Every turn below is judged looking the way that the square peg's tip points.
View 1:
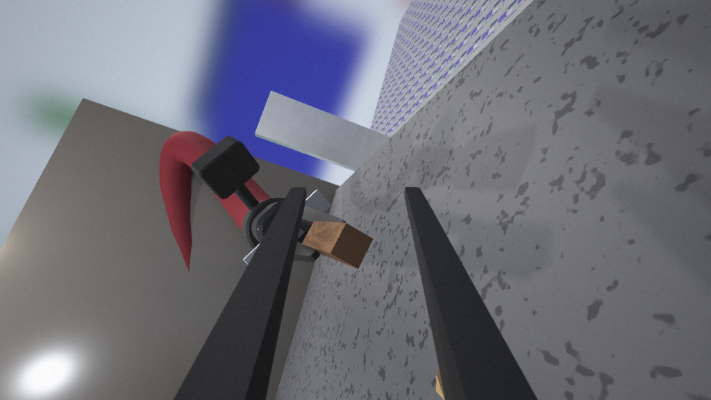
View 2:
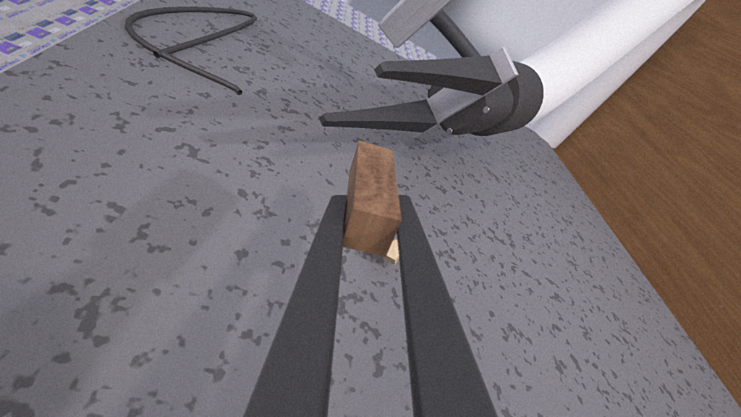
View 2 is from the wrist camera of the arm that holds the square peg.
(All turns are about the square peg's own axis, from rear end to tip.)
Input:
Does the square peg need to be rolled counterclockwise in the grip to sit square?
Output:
Yes
